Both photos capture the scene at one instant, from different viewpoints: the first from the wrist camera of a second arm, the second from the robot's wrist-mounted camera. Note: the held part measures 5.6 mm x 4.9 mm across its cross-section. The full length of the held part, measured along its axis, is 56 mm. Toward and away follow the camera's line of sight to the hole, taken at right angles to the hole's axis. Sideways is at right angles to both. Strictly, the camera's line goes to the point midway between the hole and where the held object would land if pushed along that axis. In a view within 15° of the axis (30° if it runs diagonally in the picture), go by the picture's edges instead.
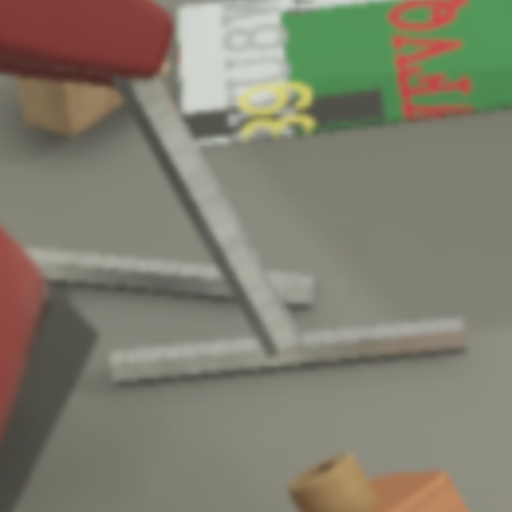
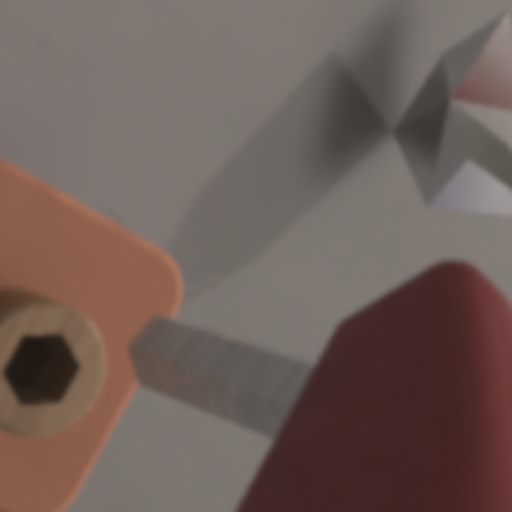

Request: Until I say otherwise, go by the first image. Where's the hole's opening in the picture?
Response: (318, 471)
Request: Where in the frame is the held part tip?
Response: (286, 349)
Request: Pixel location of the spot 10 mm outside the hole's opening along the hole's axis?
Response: (282, 408)
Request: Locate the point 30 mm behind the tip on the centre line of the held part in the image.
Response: (174, 148)
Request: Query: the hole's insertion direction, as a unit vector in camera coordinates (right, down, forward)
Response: [0.44, 0.83, 0.33]
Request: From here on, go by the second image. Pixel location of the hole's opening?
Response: (41, 369)
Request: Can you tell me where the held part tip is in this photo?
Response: (163, 351)
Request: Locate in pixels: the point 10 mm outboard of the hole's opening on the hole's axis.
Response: (89, 392)
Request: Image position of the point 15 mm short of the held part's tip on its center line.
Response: (256, 385)
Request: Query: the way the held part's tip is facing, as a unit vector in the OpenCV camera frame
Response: [-0.55, -0.03, 0.83]
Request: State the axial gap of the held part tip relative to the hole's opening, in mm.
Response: 16.5 mm
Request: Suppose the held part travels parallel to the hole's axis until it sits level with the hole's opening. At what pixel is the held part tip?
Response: (78, 318)
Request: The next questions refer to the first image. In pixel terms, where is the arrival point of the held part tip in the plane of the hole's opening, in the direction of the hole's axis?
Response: (346, 453)
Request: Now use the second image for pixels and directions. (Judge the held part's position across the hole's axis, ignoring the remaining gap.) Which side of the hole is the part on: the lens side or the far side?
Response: the far side
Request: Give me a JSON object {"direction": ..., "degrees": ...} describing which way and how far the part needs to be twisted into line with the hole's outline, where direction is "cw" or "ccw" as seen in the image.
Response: {"direction": "ccw", "degrees": 12}
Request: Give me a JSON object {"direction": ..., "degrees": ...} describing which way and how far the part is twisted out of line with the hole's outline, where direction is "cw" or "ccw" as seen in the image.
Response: {"direction": "cw", "degrees": 12}
